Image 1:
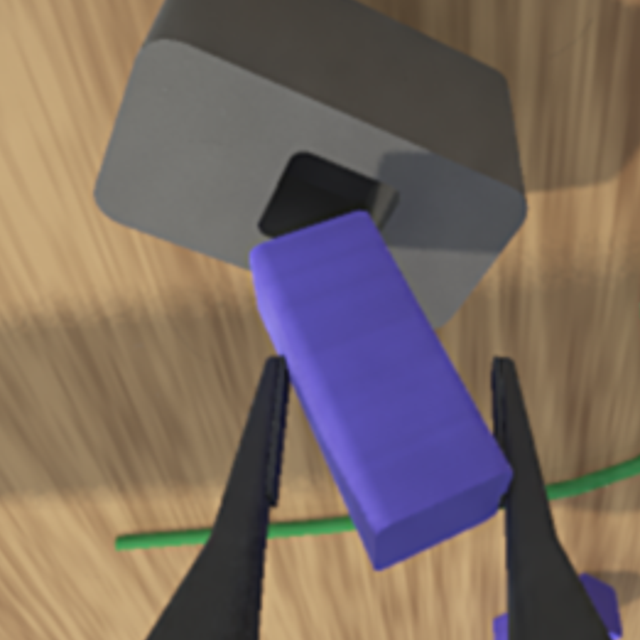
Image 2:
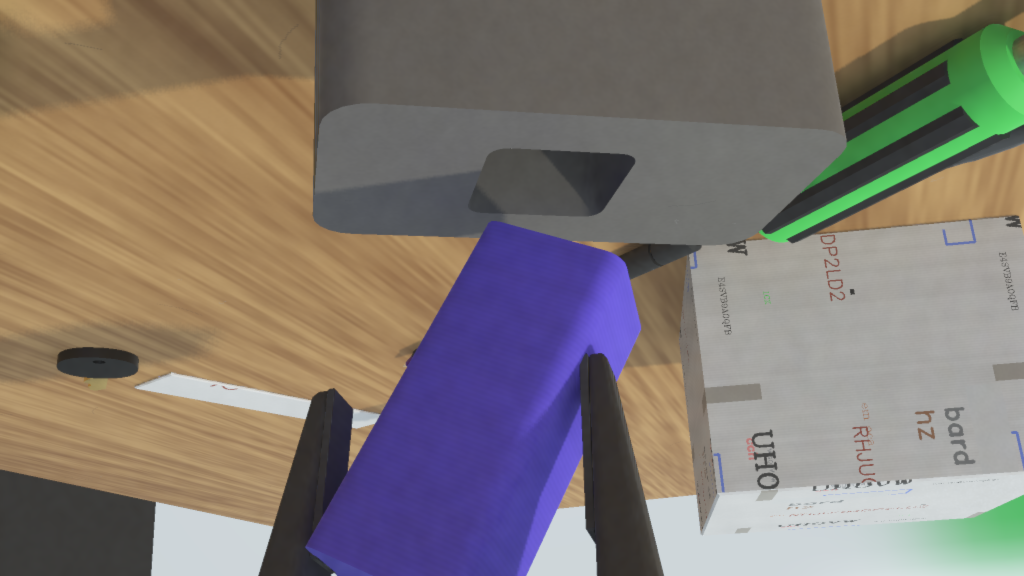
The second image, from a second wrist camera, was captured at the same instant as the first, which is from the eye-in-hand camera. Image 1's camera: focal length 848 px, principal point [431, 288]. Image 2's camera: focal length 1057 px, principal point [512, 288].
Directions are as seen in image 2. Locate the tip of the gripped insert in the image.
[565, 278]
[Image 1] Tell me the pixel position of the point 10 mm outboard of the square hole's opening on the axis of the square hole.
[323, 248]
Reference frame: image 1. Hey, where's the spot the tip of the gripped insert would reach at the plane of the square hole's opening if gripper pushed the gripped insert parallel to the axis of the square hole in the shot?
[320, 211]
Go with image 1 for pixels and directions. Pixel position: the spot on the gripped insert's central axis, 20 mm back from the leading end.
[360, 360]
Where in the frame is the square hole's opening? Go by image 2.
[548, 184]
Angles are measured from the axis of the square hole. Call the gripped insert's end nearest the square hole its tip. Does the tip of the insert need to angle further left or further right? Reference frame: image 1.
Further right
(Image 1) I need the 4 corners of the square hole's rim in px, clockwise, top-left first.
[295, 146], [405, 192], [356, 270], [253, 231]
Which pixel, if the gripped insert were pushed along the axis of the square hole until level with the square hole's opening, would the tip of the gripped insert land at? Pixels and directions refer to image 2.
[558, 183]
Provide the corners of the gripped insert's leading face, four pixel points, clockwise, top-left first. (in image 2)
[483, 217], [623, 255], [643, 336], [516, 297]
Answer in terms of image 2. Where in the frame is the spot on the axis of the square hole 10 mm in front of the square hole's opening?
[553, 249]
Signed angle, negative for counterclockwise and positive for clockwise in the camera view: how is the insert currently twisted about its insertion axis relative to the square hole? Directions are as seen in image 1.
-27°
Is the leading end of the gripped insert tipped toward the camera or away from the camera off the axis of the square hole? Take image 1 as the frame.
Toward
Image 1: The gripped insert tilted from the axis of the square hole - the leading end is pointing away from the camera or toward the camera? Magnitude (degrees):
10° toward
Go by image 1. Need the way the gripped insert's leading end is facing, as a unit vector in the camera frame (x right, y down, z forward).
[-0.44, -0.76, 0.47]
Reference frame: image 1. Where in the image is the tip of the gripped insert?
[313, 264]
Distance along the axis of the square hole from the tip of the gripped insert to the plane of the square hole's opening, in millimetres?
14.6 mm
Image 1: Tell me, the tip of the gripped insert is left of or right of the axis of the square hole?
Left
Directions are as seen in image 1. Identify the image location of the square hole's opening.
[328, 212]
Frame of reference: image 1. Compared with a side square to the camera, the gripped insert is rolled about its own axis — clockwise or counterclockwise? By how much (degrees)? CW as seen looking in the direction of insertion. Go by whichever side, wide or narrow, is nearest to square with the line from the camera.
12° clockwise
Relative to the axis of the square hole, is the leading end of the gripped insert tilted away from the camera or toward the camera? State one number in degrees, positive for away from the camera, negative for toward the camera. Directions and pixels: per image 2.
9
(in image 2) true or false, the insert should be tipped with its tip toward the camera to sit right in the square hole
true
